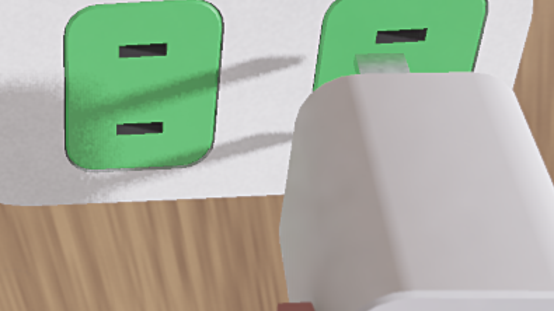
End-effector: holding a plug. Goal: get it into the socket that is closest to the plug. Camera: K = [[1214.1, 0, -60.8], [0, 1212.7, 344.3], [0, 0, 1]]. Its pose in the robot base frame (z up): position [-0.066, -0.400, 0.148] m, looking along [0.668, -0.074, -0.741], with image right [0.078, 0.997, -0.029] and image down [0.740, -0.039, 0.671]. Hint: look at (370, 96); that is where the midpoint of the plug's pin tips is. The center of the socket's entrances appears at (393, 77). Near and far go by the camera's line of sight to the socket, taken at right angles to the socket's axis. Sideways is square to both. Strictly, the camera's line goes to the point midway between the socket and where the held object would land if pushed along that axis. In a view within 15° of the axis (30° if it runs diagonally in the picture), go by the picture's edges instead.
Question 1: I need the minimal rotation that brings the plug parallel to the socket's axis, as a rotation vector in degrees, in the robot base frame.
[-4, -3, 0]
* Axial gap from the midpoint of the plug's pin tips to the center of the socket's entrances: 5 mm
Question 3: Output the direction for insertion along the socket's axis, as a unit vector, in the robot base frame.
[0.00, 0.00, -1.00]
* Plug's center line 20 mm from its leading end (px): (394, 185)
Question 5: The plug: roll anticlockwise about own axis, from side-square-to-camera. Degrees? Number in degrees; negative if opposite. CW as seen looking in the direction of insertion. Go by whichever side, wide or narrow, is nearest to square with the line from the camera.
-21
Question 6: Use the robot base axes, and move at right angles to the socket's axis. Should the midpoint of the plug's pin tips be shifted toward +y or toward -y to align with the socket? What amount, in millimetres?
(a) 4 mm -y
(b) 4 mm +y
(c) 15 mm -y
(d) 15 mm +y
b
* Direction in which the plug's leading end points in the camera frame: [0.10, -0.70, 0.70]
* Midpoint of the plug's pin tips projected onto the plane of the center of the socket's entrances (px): (361, 77)
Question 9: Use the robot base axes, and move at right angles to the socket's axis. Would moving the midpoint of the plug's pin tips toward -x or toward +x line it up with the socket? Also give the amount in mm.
0 mm
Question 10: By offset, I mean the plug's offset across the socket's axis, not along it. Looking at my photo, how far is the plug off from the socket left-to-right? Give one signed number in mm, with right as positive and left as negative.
-4 mm
